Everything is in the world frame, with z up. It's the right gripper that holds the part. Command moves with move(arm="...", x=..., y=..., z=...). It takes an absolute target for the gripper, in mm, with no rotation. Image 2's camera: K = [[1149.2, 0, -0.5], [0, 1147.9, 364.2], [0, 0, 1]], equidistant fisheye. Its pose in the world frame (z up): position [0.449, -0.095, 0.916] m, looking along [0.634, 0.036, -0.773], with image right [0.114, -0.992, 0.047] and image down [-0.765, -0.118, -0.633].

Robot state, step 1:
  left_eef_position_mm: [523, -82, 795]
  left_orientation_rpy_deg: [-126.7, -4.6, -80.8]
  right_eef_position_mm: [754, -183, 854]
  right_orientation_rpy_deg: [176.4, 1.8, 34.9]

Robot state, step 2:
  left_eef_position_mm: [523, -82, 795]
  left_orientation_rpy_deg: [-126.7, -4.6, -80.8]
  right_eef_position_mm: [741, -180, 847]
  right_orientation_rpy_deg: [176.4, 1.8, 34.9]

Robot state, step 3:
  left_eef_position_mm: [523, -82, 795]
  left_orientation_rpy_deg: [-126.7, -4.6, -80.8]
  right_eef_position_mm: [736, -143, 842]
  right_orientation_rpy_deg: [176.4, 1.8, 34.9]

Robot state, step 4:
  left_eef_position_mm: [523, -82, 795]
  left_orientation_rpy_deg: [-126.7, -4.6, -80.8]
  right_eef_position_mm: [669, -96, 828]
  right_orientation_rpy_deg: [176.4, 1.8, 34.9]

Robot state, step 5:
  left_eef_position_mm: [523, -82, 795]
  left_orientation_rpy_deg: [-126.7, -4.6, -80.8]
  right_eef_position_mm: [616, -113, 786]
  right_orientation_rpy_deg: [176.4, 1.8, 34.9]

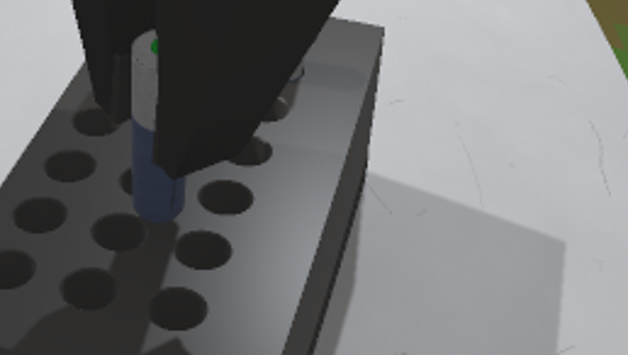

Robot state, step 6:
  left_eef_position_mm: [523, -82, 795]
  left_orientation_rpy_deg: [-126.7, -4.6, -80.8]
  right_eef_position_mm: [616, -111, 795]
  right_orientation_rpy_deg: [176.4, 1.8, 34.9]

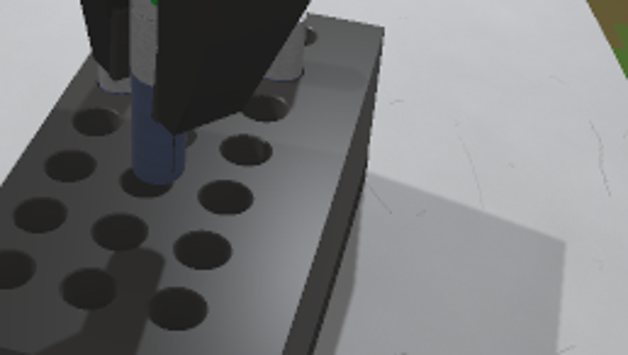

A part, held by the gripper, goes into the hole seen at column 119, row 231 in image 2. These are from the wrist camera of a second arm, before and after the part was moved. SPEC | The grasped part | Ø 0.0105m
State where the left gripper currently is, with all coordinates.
[523, -82, 795]

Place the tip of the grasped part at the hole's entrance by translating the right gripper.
move(arm="right", x=610, y=-105, z=781)
